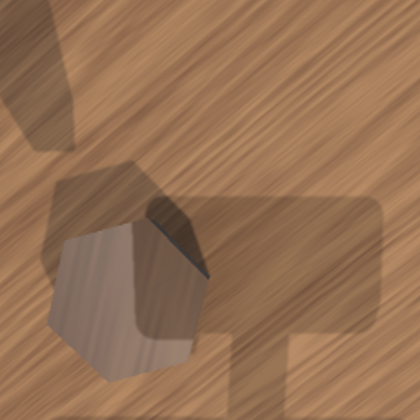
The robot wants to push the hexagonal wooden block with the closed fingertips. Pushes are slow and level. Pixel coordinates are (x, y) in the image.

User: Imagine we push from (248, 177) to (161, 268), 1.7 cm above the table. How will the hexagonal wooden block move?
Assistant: It slides along with almost no turn.
